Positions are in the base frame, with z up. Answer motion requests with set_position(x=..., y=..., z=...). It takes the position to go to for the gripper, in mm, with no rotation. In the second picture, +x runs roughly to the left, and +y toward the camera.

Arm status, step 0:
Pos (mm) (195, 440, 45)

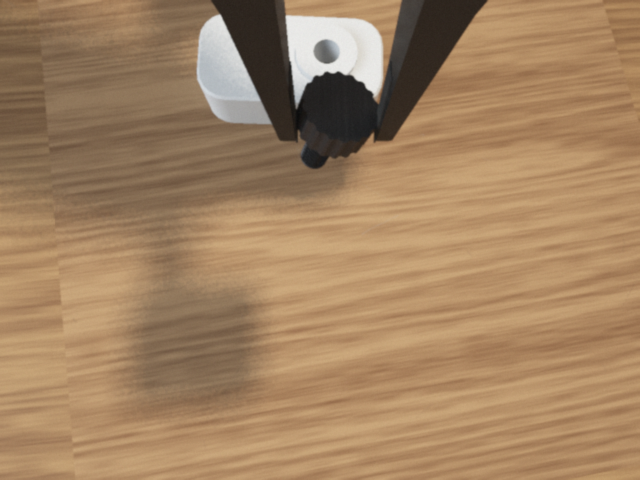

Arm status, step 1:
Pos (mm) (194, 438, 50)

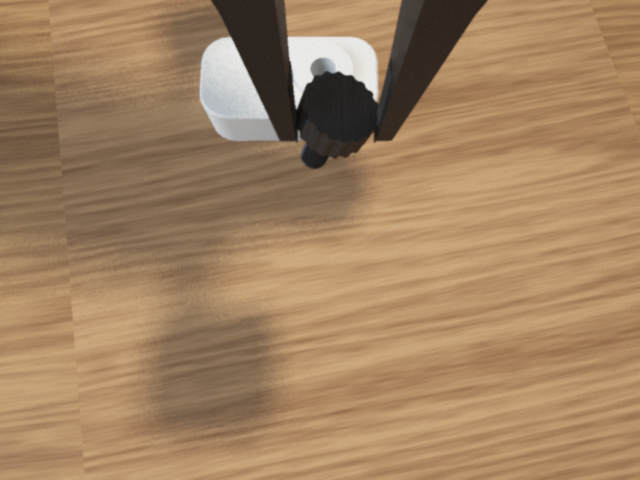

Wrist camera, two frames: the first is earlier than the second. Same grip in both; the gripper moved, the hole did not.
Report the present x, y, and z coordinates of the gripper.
(194, 438, 50)

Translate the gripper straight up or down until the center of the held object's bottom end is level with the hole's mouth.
set_position(x=194, y=438, z=42)

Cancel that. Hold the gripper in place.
set_position(x=194, y=438, z=50)
